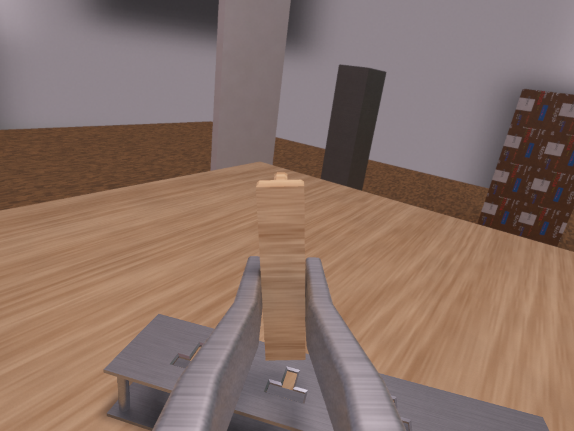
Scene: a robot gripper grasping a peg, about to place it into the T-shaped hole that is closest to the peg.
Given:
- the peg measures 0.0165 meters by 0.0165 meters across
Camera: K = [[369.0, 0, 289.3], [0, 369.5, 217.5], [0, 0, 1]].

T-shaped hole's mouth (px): (288, 382)
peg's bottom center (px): (285, 348)
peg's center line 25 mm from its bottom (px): (284, 299)
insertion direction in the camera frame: [-0.13, 0.92, 0.36]
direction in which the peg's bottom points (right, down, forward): [0.02, 0.93, 0.37]
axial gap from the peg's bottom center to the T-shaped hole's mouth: 21.1 mm
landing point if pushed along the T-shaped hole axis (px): (280, 384)
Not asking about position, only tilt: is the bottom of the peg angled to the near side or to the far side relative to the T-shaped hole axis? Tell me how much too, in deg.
1° to the far side
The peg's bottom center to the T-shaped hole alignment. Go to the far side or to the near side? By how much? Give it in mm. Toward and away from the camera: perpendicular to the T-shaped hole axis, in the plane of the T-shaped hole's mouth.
2.4 mm to the far side
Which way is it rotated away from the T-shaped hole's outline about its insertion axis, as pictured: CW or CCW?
CCW
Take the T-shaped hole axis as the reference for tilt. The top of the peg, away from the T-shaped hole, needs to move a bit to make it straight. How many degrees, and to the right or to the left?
8° to the right
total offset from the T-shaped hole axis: 4.5 mm
